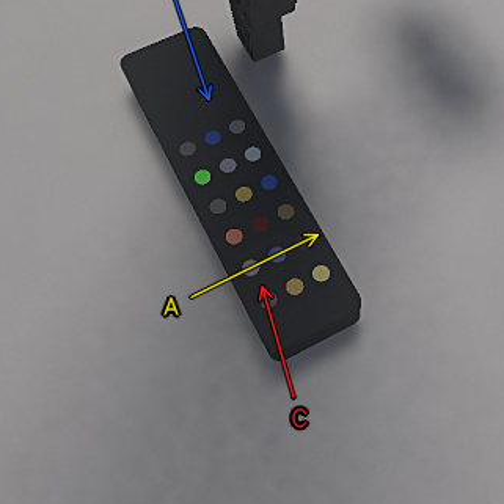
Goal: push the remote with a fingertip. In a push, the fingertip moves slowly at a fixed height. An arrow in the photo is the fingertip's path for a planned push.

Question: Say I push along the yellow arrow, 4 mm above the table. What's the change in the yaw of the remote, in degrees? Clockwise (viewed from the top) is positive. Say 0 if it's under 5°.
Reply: -32

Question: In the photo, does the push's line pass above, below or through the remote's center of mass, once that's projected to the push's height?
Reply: Below it

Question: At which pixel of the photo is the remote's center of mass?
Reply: (235, 182)

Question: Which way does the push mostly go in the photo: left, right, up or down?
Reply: right

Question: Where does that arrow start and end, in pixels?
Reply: From (191, 297) to (317, 234)
